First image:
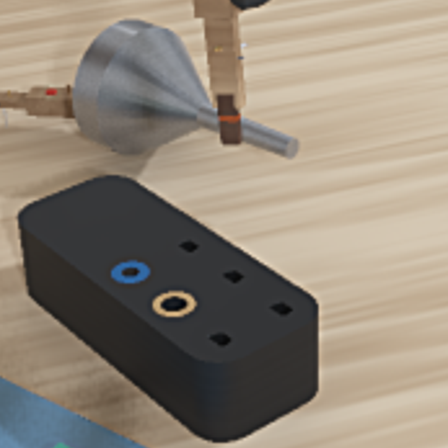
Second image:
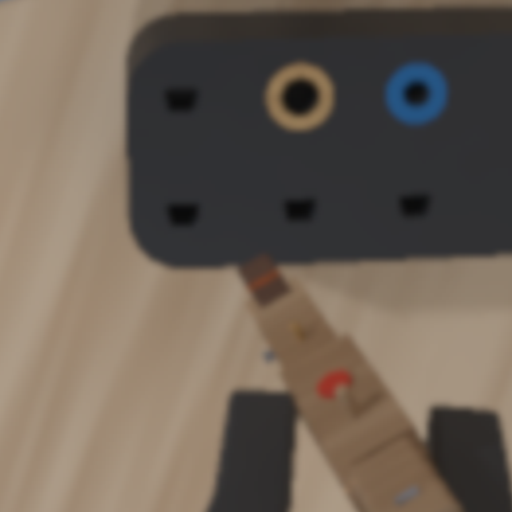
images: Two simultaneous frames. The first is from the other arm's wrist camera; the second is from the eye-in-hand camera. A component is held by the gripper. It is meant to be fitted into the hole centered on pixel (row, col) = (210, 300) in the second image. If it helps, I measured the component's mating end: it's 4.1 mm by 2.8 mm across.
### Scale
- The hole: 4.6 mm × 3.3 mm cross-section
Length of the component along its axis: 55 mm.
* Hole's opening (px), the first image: (233, 276)
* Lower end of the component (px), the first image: (232, 143)
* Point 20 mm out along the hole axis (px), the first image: (230, 199)
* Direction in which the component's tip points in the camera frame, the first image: [0.10, 0.93, 0.36]
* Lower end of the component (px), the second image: (255, 270)
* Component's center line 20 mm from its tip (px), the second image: (306, 348)
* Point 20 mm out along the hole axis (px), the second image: (318, 259)
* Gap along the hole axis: 40.0 mm
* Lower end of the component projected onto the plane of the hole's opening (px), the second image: (231, 169)
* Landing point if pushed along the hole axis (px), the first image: (238, 306)
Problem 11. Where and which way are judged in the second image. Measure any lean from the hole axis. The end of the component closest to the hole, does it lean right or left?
It leans left.
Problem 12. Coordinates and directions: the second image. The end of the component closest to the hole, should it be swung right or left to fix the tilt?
It should be swung right.
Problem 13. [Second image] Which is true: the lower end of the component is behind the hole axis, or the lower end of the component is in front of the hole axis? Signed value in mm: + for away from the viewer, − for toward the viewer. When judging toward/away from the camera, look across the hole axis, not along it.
-8.9
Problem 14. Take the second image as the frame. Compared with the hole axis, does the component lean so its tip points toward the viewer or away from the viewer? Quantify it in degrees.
6 degrees toward
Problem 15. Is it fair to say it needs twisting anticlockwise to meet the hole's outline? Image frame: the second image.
No
